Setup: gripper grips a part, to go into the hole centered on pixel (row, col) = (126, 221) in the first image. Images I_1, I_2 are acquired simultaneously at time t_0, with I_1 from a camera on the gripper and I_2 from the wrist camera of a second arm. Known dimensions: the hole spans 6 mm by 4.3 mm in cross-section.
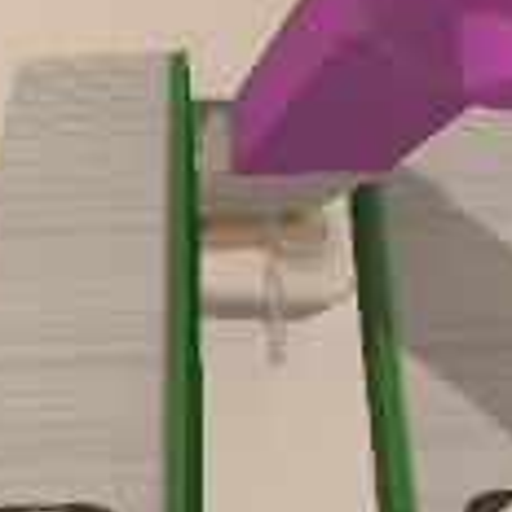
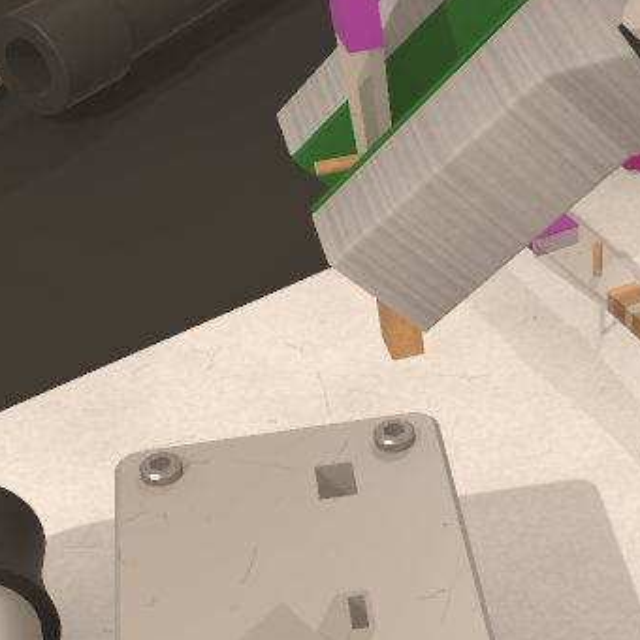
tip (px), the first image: (225, 224)
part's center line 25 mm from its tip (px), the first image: (279, 167)
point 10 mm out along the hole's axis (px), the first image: (226, 107)
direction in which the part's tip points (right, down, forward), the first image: [-0.08, 0.26, 0.96]
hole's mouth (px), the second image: (335, 480)
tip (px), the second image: (403, 346)
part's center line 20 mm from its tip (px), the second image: (378, 173)
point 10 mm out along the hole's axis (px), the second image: (326, 408)
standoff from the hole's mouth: 16.7 mm
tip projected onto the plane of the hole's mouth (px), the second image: (414, 469)
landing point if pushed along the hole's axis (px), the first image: (215, 244)
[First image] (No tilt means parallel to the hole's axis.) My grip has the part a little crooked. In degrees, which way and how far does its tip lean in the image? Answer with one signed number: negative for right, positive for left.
4°
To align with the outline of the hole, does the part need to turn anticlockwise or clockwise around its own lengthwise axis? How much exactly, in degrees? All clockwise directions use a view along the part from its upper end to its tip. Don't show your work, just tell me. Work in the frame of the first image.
5° clockwise
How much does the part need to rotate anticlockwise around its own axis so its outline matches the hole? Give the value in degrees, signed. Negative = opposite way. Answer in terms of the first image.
-5
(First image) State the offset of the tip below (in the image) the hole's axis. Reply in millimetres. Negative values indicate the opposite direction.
8.9
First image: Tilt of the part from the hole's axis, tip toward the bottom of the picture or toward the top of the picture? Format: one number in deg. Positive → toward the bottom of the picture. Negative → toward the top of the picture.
2
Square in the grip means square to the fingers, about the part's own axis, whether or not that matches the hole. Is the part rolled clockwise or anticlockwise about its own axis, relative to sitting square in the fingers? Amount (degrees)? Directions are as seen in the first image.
0°
